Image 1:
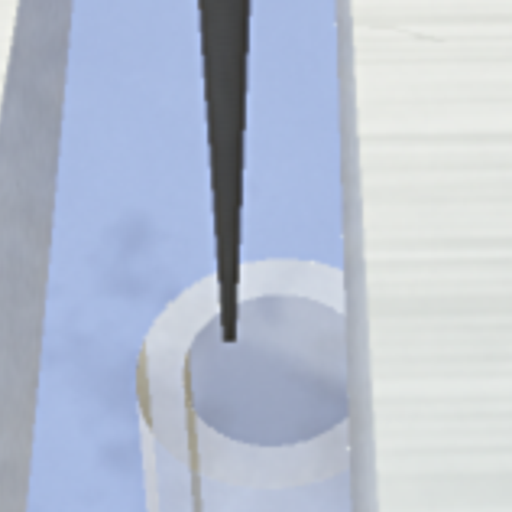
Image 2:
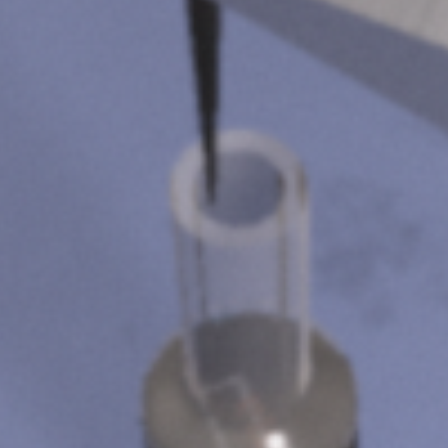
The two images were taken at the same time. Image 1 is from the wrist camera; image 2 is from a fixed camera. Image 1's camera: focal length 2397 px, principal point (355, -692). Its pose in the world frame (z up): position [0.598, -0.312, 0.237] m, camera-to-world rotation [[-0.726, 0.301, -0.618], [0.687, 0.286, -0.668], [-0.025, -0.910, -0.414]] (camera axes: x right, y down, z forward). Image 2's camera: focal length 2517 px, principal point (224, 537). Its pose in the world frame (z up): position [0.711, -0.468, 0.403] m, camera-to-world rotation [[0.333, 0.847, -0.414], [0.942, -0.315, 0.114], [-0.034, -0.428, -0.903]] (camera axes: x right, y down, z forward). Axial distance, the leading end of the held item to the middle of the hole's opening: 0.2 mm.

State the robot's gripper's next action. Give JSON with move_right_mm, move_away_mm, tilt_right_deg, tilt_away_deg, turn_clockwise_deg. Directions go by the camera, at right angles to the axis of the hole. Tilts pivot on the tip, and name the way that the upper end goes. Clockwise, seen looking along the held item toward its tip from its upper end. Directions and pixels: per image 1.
{"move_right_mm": 3.2, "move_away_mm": -2.9, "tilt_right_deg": -2, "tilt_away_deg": 0, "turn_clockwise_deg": 0}

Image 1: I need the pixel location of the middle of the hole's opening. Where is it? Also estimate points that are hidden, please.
(275, 367)

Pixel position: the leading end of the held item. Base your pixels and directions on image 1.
(229, 337)

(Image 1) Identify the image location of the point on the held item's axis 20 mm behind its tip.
(226, 123)

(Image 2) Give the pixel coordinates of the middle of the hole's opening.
(238, 188)

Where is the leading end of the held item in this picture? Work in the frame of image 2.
(211, 200)

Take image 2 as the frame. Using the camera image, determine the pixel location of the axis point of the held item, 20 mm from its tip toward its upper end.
(208, 115)

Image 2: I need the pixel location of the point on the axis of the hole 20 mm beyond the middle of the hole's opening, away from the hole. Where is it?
(234, 107)

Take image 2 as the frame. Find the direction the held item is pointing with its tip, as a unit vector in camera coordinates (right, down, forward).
[0.02, 0.46, 0.89]

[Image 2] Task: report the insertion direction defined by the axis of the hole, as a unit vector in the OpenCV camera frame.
[0.03, 0.43, 0.90]

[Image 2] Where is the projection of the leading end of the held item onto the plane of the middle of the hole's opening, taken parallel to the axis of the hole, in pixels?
(211, 201)

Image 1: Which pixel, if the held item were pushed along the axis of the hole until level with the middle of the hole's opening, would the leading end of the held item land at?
(229, 338)
